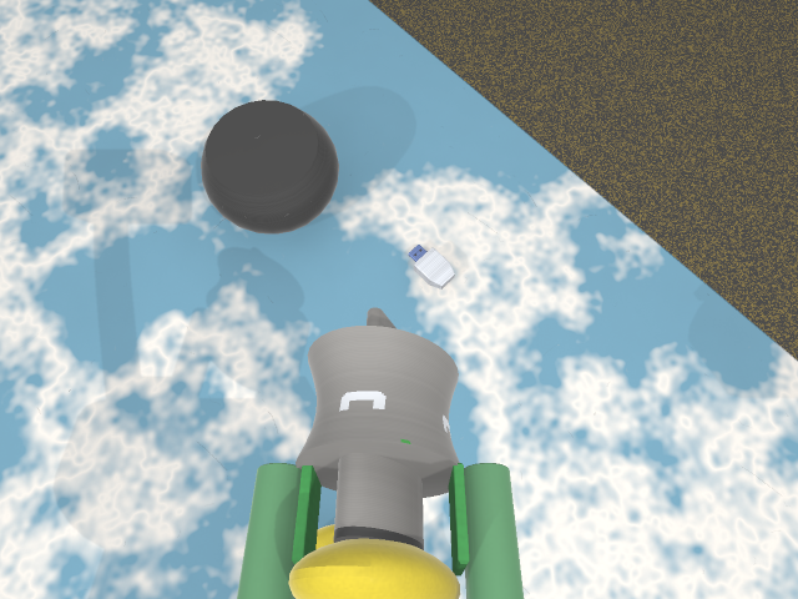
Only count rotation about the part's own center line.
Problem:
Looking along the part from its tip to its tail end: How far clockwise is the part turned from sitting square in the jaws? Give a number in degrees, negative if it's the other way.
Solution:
21.2
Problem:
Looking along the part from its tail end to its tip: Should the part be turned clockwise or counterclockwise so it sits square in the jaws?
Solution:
clockwise
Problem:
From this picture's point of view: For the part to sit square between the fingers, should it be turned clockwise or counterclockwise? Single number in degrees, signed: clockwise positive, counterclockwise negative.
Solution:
21.2
